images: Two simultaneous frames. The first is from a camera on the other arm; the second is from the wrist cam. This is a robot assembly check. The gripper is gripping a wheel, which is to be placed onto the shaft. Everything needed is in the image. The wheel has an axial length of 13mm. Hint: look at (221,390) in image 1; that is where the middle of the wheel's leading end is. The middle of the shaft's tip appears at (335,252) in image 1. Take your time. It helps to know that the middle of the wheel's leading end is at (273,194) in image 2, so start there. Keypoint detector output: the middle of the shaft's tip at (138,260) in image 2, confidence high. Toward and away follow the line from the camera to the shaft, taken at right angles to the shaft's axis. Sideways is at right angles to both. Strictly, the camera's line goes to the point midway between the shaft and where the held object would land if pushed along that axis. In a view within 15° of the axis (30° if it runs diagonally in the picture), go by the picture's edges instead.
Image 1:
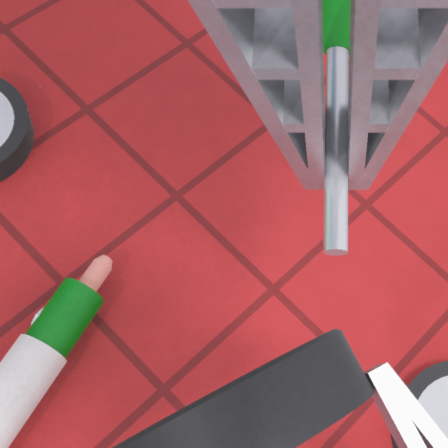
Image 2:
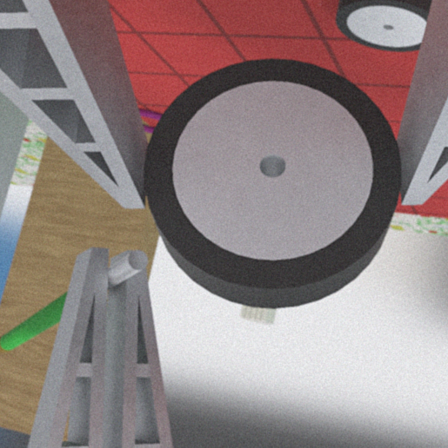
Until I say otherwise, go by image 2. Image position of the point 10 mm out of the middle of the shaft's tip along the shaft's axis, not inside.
(154,249)

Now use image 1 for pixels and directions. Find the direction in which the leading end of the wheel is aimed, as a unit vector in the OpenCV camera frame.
[-0.47, -0.87, 0.17]

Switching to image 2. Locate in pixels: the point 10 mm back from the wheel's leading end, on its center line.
(272,172)

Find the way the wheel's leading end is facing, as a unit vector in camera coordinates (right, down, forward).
[0.00, 0.41, 0.91]

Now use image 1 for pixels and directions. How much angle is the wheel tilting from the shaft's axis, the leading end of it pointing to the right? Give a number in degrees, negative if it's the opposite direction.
-29

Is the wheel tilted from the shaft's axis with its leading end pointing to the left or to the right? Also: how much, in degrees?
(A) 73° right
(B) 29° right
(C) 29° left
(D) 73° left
C

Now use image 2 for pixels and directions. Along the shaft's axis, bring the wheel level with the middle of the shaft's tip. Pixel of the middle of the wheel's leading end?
(224,223)

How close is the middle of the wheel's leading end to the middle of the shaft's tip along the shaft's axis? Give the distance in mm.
23.0 mm

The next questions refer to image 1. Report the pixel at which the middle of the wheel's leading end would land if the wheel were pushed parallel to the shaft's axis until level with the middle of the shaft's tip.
(228,265)

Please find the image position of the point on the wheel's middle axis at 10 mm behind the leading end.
(246,442)

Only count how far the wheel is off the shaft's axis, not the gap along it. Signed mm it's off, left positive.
19.4 mm

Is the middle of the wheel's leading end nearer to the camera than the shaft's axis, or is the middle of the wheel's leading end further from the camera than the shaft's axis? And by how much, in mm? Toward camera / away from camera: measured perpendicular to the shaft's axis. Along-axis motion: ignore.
11.7 mm further

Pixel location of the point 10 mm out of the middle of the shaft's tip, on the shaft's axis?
(335,308)

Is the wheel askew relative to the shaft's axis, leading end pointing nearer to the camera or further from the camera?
nearer

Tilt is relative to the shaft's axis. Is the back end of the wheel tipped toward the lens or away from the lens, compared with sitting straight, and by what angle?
Away from the lens, 6°
